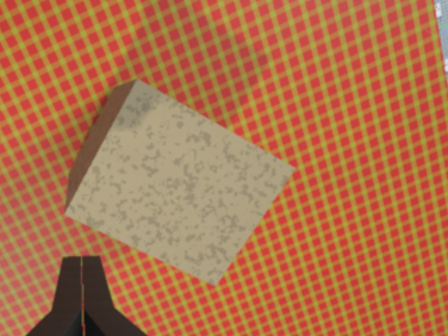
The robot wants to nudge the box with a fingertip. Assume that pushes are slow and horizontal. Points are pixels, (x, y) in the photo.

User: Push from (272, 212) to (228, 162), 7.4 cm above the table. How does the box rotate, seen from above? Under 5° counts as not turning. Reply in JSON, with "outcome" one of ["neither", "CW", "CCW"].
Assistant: {"outcome": "CCW"}
